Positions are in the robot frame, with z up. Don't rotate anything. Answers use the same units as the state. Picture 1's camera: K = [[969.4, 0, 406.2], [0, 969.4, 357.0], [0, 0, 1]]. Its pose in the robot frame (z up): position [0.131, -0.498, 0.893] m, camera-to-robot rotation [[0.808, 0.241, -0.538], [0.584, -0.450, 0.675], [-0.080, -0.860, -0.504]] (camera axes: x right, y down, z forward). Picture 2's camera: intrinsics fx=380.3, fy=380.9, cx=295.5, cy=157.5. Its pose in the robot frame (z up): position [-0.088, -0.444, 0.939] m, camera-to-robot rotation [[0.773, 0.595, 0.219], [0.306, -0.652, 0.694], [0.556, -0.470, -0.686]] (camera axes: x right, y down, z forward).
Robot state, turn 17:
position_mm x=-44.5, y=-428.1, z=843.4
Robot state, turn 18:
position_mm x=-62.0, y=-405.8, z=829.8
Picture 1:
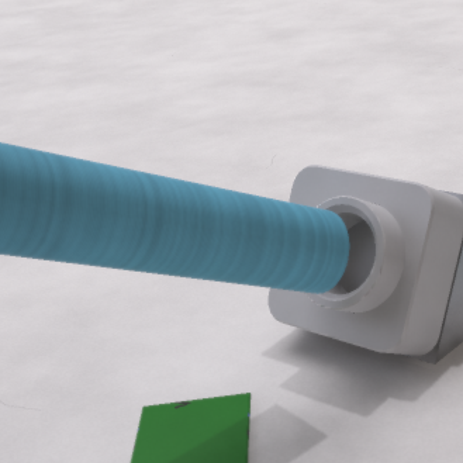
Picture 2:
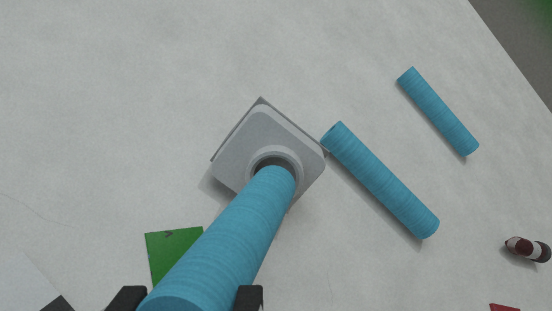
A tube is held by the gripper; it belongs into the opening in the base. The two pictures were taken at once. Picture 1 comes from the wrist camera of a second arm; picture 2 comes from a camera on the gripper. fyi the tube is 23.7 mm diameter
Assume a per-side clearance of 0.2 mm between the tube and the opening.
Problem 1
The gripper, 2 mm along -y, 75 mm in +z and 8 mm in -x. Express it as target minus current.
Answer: x=-8.0, y=-2.0, z=75.0
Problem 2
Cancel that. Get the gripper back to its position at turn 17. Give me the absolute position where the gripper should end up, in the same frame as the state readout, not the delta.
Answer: x=-44.5, y=-428.1, z=843.4
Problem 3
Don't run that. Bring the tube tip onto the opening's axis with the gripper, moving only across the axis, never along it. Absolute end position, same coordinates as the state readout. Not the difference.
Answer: x=-62.8, y=-405.3, z=830.6
